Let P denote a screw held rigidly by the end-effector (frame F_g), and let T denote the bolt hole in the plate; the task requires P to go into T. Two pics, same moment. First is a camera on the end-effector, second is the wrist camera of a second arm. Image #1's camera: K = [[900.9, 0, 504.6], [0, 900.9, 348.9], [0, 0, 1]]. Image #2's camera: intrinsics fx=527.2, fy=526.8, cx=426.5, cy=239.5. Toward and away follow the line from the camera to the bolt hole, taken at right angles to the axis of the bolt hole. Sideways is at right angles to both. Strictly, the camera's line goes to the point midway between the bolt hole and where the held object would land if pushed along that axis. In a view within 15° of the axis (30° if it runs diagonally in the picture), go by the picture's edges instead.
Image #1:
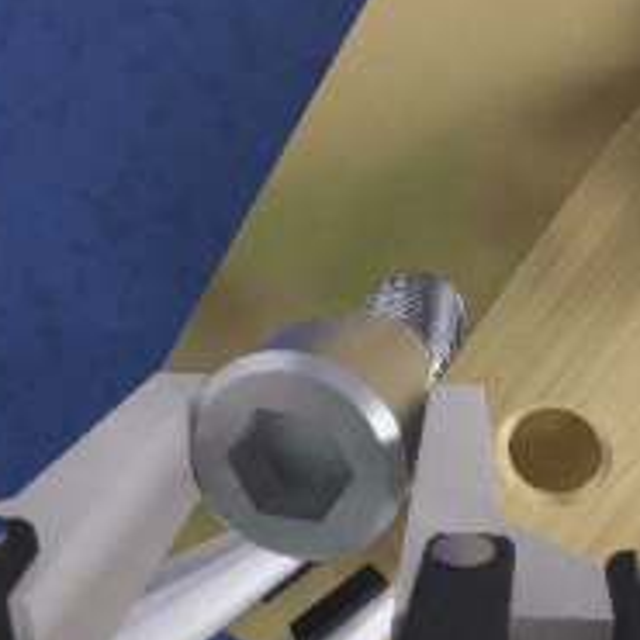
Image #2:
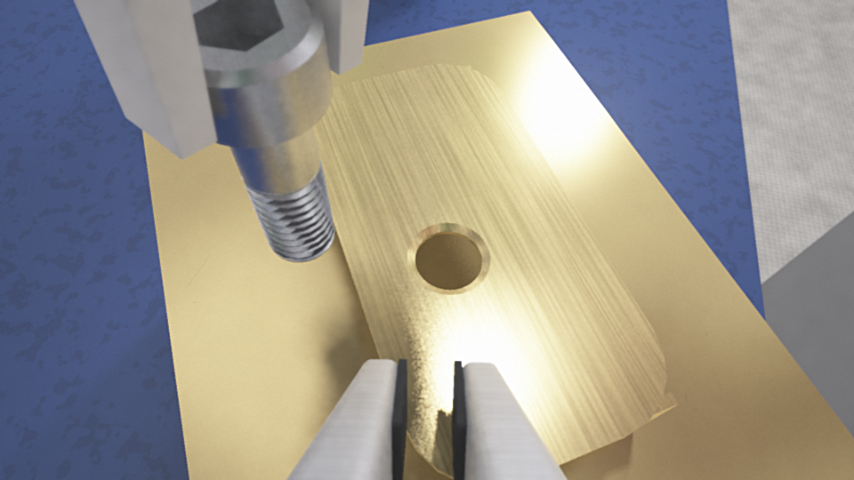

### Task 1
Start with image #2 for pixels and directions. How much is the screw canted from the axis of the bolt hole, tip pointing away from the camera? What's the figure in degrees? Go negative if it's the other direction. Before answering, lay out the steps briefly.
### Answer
If it were straight, the screw would be seen about 34° from end-on
It's seen about 35° from end-on
Its back end leans 35 - 34 = 1° farther from the camera, so its tip points closer to the camera
So: -1

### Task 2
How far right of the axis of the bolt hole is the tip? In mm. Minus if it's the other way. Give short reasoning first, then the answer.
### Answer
Tip at (302, 235), bolt hole at (448, 257)
Gap along the axis ≈ 10.7 mm
Pushed straight in, it lands at (309, 258)
Its miss has a component of 139.2 px left
Scale that way ≈ 3.91 px/mm
Offset = 139.2 / 3.91 = 35.6 mm
So: -35.6
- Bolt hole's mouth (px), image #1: (553, 454)
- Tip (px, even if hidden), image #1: (421, 315)
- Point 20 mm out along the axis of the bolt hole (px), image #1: (539, 508)
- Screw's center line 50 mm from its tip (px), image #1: (314, 438)
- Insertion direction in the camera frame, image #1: [0.17, -0.32, 0.93]
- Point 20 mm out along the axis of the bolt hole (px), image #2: (455, 213)
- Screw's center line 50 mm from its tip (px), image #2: (249, 63)
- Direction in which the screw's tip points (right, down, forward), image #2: [-0.03, 0.54, 0.84]
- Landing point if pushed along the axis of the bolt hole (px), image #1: (436, 298)
